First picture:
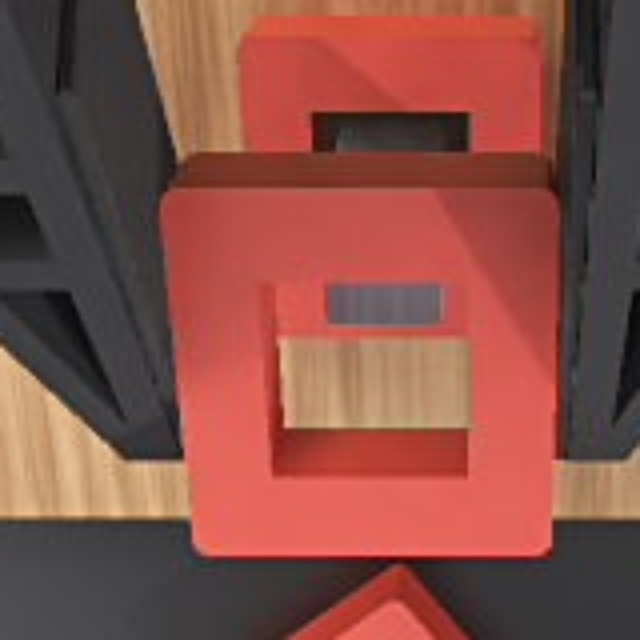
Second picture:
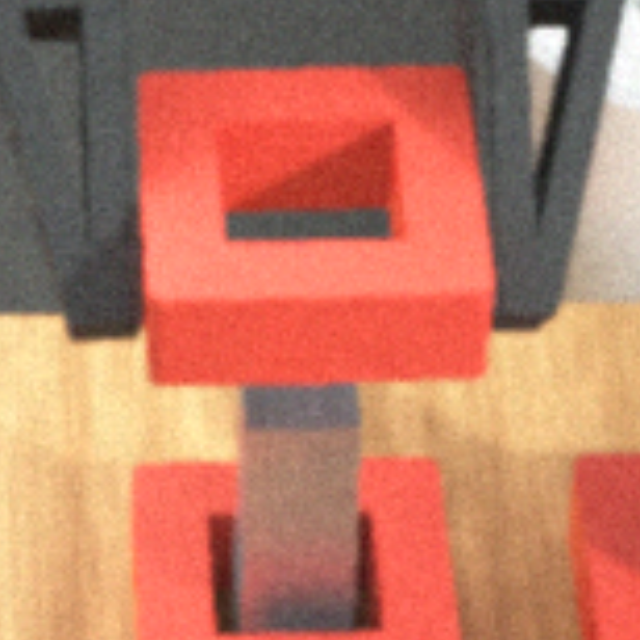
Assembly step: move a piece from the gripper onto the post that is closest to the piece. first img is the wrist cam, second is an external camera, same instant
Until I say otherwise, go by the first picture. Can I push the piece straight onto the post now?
Yes. It's lined up and straight, so guide it straight on.
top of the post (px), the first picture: [381, 265]
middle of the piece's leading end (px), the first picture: [373, 336]
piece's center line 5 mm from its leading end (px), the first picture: [368, 367]
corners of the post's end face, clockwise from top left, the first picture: [319, 205], [438, 205], [440, 323], [325, 323]
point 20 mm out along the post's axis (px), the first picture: [362, 380]
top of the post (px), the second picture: [300, 388]
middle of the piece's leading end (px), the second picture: [307, 270]
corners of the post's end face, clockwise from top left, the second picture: [239, 349], [353, 347], [362, 428], [245, 430]
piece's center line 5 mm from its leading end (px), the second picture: [309, 209]
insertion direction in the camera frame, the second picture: [0.03, 0.77, 0.64]
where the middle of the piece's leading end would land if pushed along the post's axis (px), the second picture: [302, 397]
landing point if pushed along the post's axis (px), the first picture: [383, 278]

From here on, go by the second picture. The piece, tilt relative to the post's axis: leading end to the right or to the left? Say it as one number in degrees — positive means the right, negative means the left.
0
